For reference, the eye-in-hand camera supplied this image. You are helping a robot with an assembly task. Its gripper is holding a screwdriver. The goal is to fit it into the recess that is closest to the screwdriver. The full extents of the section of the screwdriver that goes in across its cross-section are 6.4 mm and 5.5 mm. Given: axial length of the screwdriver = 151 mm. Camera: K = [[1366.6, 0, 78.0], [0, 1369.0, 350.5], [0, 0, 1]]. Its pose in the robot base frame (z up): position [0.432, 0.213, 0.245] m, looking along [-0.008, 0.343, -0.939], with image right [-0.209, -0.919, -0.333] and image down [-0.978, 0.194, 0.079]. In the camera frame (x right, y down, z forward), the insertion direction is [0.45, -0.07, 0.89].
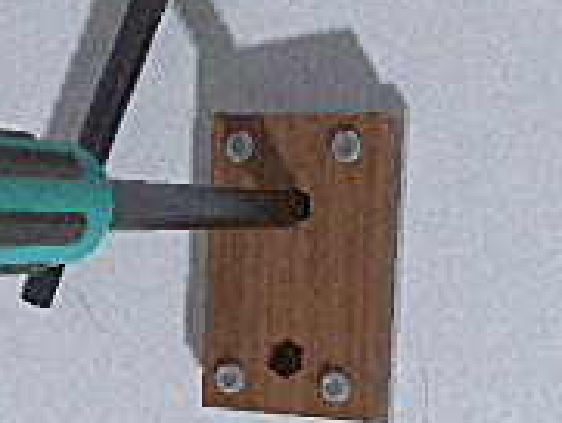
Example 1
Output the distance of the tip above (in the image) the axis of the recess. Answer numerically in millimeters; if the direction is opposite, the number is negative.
-0.6
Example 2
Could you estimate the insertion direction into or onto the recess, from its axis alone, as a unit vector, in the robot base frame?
[-0.03, -0.12, -0.99]
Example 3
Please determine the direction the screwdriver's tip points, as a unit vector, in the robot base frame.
[-0.02, -0.12, -0.99]
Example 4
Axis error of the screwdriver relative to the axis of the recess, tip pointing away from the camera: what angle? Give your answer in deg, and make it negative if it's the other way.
0
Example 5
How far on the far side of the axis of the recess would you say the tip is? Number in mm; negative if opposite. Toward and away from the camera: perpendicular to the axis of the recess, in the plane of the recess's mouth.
0.5
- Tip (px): (288, 209)
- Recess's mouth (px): (292, 206)
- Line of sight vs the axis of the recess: 18°
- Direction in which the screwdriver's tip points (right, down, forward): [0.45, -0.08, 0.89]
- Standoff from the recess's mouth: 0.2 mm
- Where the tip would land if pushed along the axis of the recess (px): (289, 209)
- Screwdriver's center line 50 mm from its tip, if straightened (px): (175, 202)
